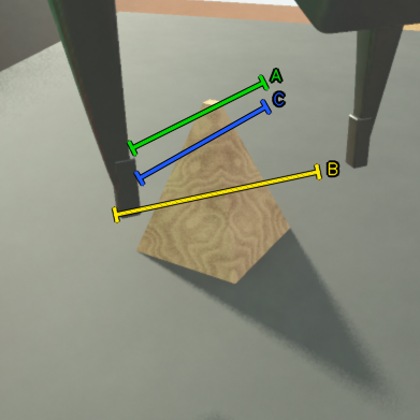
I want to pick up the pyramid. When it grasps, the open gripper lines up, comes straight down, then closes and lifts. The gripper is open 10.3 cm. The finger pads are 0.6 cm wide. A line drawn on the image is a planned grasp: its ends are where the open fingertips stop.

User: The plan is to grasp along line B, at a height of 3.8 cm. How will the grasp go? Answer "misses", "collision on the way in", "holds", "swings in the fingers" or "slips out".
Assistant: slips out
